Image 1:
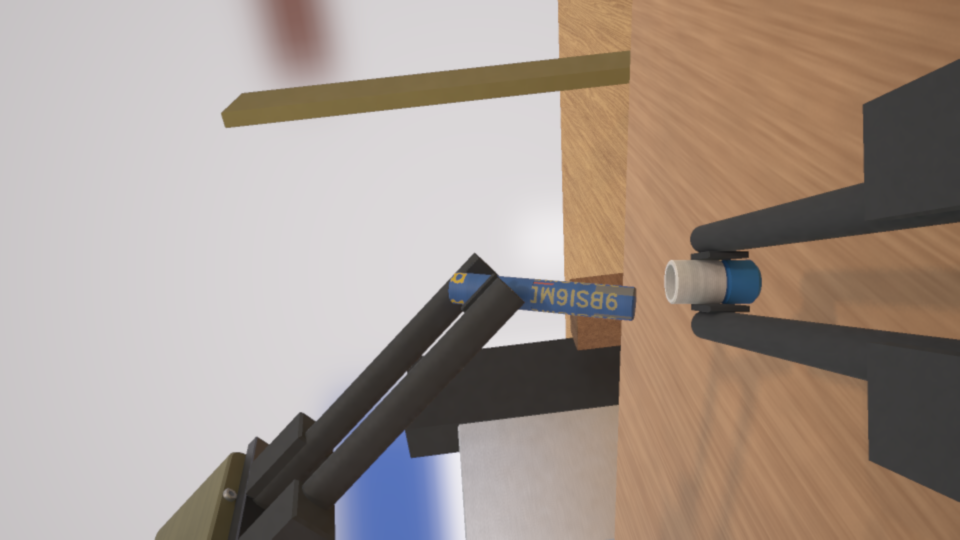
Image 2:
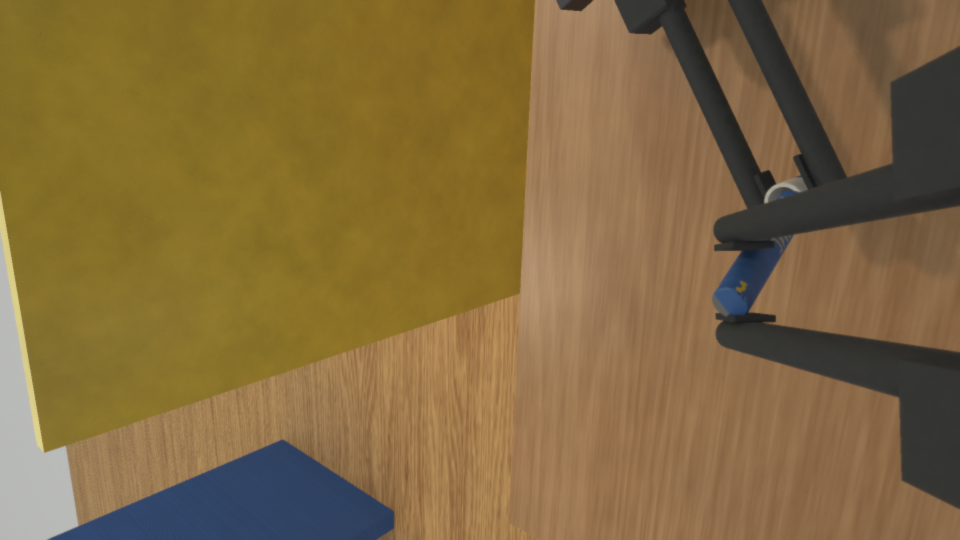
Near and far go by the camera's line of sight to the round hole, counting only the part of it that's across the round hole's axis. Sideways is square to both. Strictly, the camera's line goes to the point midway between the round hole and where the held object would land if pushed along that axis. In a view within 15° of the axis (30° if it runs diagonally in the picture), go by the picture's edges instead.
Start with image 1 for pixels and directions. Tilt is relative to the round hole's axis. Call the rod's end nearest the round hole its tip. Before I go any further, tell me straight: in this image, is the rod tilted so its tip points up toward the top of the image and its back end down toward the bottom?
No
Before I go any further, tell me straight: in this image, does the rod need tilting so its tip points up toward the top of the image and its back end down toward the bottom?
Yes
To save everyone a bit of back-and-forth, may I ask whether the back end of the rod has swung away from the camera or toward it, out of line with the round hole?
Away
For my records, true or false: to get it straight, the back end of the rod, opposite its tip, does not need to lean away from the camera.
True
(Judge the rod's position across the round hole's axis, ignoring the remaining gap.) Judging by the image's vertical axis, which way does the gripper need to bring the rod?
Up
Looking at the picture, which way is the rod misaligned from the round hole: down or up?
Down
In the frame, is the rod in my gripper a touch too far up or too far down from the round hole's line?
down
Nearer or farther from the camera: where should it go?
nearer
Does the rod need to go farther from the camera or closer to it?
Closer to the camera, by 2 mm.
